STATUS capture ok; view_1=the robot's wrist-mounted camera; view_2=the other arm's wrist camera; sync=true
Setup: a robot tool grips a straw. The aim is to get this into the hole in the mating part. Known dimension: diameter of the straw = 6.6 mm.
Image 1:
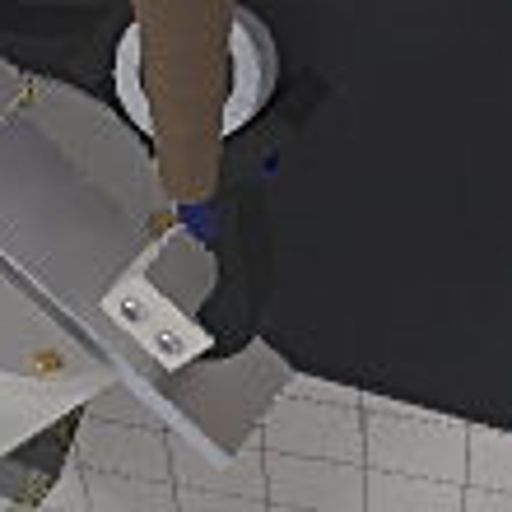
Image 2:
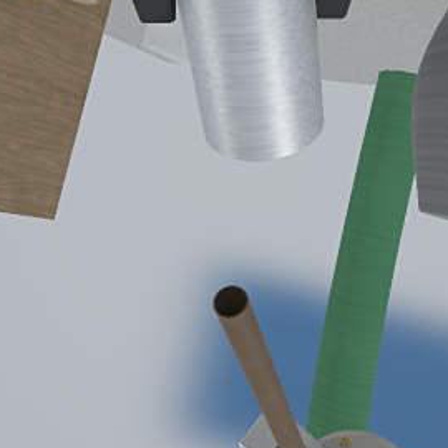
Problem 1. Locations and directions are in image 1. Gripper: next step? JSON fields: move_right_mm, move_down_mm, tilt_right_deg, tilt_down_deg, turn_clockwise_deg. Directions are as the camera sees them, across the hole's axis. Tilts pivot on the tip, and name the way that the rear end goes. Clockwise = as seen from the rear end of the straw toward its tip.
{"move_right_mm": -4.1, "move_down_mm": -10.4, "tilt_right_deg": -6, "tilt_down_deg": 12, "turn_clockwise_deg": 0}

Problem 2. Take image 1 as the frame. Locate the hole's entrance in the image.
[186, 72]

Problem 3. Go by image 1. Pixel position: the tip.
[188, 175]

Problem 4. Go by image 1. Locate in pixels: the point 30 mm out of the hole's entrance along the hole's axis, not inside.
[156, 81]

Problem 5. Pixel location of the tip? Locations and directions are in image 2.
[230, 301]

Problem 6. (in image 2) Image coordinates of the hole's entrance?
[263, 126]

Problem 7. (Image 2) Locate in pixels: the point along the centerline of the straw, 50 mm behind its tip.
[272, 401]

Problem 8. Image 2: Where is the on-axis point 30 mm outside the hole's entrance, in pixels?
[282, 260]

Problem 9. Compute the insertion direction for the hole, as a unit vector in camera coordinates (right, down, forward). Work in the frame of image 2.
[-0.13, -0.79, -0.60]

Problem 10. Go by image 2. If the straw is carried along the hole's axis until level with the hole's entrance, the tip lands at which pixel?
[198, 150]

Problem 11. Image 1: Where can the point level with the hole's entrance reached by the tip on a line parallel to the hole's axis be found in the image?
[218, 153]

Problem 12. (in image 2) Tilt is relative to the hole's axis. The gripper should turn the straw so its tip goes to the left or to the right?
So the tip goes to the right.

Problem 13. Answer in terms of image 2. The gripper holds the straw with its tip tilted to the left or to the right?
The tip is tilted to the left.
